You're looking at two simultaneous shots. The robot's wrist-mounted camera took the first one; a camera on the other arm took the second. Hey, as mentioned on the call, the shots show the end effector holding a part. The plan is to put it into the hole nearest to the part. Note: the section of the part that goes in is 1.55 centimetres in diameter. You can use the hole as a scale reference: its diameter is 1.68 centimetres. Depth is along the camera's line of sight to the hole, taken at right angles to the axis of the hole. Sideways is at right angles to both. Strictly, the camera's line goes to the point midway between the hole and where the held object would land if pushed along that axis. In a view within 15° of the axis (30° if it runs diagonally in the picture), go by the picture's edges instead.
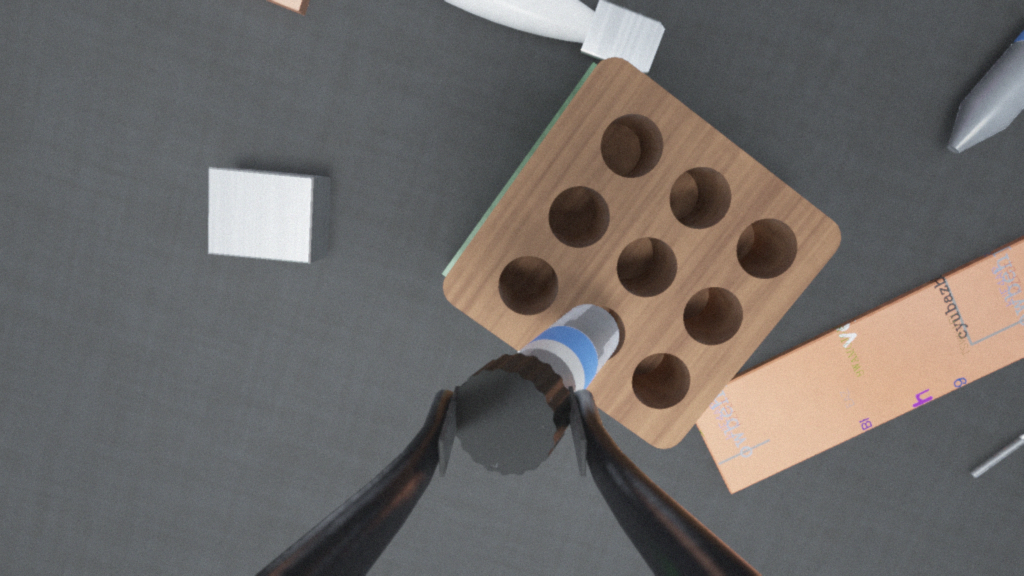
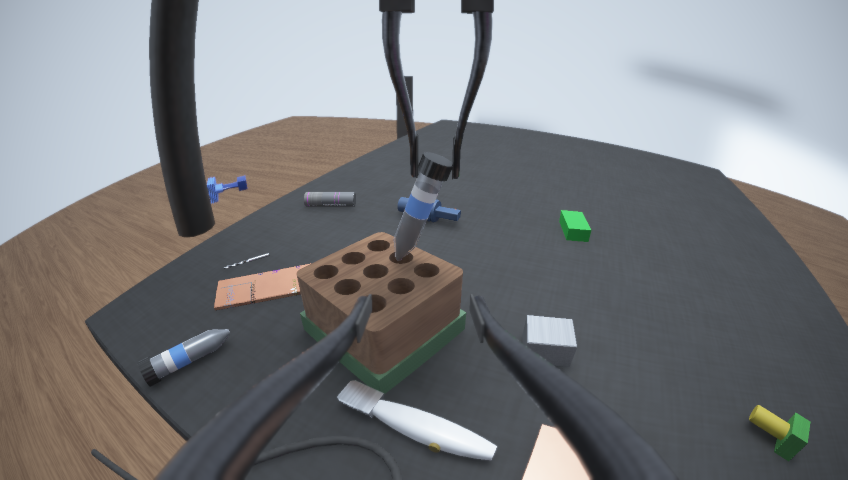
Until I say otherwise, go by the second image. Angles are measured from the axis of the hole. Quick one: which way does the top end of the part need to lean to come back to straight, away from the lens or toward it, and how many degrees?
Away from the lens, 2°
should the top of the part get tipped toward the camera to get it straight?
no
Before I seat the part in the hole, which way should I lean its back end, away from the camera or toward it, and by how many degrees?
Away from the camera, by 2 degrees.
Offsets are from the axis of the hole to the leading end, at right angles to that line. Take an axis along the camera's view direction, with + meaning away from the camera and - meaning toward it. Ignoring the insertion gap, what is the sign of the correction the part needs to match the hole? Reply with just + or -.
+
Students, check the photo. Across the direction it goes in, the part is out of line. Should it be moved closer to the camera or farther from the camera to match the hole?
Farther
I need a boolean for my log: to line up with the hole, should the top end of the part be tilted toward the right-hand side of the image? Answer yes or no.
no
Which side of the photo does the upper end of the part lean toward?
The right.
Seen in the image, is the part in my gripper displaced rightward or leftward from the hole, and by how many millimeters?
Leftward, 2.2 mm
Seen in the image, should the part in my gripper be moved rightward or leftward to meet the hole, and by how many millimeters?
Rightward, 2.2 mm
